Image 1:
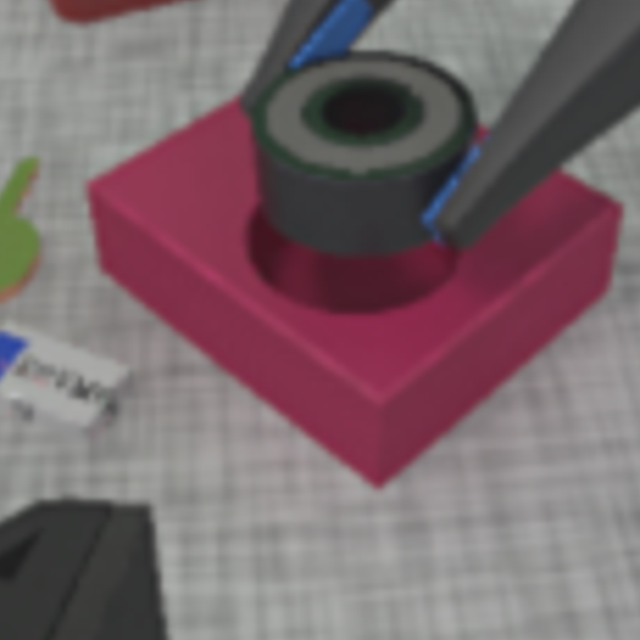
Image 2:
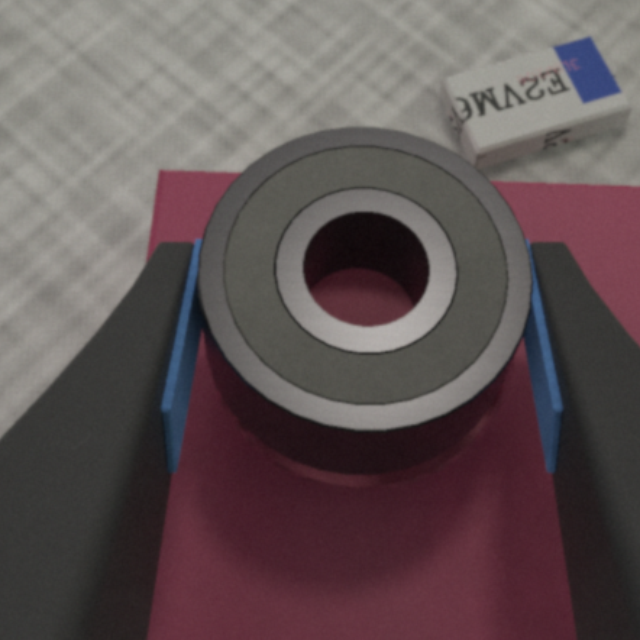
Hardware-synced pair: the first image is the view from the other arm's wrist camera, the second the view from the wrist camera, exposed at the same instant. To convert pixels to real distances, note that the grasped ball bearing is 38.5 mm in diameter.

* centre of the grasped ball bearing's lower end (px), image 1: (366, 183)
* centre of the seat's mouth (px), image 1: (354, 233)
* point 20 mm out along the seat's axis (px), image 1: (354, 145)
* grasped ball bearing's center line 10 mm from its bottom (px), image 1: (364, 137)
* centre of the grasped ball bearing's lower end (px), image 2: (358, 321)
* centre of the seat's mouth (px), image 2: (361, 337)
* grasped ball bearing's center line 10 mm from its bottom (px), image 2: (363, 287)
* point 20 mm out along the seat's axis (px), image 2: (364, 272)
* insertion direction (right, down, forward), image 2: [-0.01, 0.54, 0.84]
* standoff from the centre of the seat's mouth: 10.6 mm
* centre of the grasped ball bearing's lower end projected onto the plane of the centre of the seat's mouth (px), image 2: (357, 353)
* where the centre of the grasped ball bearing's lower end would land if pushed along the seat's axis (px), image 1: (365, 229)
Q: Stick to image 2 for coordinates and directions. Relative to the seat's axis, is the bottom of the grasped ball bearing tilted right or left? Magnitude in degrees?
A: 3° left
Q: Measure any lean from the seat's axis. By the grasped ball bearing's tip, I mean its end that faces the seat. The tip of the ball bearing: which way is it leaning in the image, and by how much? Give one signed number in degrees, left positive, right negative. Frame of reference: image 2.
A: 3°
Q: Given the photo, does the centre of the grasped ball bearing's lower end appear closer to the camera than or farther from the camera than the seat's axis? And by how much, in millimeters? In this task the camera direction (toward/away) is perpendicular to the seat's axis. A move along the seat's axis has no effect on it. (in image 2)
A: 2.3 mm closer
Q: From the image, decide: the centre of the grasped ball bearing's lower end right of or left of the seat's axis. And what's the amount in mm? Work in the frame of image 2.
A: 0.5 mm left
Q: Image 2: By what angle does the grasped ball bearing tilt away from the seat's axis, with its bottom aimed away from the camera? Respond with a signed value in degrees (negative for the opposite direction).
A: 0
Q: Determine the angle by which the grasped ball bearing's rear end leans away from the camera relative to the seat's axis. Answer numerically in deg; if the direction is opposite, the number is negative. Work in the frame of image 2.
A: 0
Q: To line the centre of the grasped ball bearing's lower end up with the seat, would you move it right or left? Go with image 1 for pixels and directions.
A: left
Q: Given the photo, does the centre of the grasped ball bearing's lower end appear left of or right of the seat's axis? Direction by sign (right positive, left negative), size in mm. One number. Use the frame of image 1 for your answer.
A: +2.0
